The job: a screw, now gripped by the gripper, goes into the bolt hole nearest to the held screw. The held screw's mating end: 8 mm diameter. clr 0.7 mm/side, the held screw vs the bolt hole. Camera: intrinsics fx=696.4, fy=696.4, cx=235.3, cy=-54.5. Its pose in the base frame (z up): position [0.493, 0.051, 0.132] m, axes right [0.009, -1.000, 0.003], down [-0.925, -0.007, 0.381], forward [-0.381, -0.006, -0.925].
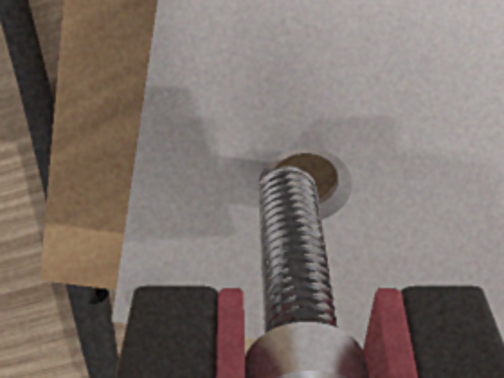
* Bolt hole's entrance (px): (305,186)
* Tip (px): (287,188)
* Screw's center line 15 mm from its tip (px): (295,279)
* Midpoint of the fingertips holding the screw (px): (302,347)
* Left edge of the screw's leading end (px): (258,191)
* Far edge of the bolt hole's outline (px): (308,213)
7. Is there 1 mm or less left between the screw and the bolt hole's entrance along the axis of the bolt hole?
Yes
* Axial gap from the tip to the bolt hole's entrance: 0.0 cm
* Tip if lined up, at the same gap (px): (305,187)
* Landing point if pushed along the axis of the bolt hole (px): (286,187)
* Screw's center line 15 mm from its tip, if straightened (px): (296,280)
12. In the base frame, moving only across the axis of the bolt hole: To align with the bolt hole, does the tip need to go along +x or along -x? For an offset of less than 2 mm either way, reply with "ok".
ok
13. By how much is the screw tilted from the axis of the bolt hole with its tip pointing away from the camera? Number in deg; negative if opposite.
0
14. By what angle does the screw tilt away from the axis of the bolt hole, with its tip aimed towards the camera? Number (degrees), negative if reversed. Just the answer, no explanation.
0
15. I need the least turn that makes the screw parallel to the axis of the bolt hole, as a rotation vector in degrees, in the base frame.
[0, 0, 0]
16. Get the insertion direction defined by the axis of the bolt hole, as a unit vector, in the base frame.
[0.00, 0.00, -1.00]
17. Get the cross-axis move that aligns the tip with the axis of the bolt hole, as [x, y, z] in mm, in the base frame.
[0.2, -2.4, 0.0]
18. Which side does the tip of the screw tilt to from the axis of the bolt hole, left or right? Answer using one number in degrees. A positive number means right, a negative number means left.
0
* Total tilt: 0°
